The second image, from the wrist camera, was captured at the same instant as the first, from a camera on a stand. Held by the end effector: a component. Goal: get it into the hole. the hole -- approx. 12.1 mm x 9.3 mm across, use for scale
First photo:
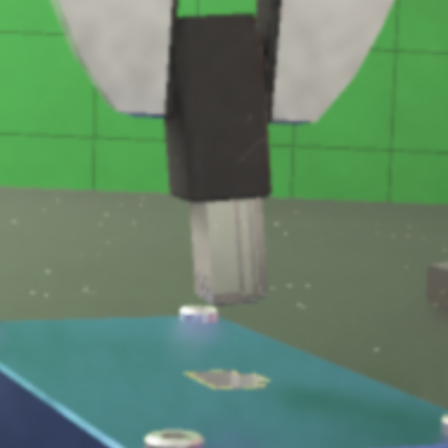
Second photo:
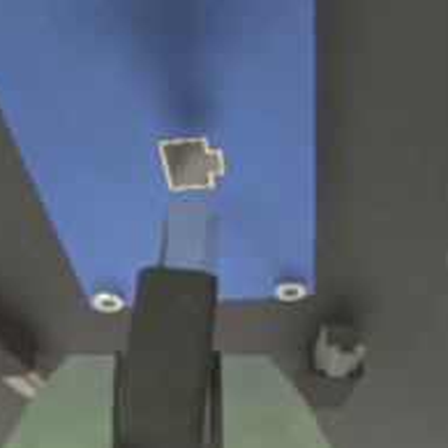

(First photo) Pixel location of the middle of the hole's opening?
(224, 379)
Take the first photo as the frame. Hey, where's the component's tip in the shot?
(227, 298)
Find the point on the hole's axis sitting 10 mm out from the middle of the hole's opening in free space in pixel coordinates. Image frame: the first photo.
(226, 312)
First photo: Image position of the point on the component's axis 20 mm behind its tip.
(217, 161)
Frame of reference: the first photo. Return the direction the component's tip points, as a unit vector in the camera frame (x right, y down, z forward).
[0.05, 0.98, 0.20]
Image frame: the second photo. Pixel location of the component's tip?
(187, 220)
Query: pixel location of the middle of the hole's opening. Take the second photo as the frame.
(187, 164)
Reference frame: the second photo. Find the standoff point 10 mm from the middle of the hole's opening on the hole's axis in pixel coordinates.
(187, 210)
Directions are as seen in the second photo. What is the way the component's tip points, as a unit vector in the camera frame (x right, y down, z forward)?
[0.11, -0.91, 0.40]
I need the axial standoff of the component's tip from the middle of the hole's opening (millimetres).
12.1
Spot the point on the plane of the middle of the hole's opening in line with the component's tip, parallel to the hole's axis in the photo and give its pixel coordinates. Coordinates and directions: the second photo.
(187, 165)
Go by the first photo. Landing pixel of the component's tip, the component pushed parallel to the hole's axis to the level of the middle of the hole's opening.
(224, 380)
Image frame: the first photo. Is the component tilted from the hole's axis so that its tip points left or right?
Right
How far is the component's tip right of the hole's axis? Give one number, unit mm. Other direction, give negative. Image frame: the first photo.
0.1
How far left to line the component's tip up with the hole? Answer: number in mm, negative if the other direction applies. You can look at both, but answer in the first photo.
0.1
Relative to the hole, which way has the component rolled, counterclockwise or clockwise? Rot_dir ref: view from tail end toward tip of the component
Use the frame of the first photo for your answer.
Clockwise
